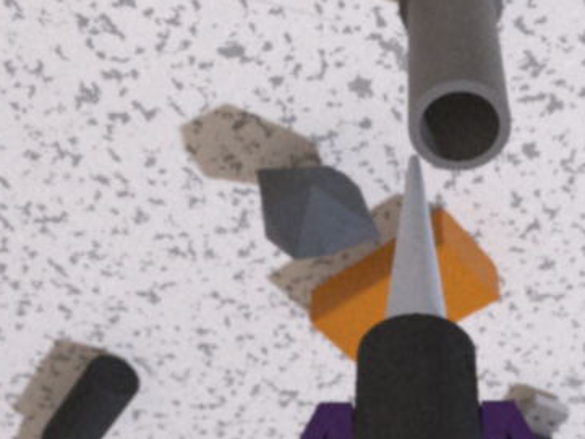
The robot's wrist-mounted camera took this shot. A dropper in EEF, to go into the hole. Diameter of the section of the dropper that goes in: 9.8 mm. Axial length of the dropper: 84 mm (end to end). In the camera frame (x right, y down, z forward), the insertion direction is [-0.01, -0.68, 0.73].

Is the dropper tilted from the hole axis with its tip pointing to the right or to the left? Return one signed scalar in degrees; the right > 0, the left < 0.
0

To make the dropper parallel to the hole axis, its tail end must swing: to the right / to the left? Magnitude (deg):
0 degrees

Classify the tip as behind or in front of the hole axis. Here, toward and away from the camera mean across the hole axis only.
behind

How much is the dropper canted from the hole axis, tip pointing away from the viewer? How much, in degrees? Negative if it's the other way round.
-1

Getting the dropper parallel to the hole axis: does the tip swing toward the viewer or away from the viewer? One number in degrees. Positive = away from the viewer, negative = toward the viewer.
1
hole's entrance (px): (459, 127)
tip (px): (414, 159)
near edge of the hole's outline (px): (458, 91)
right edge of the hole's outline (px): (499, 125)
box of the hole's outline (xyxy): [419, 91, 499, 161]
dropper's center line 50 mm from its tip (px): (416, 368)
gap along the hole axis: 2 mm
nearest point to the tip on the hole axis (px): (460, 132)
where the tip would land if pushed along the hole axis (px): (414, 154)
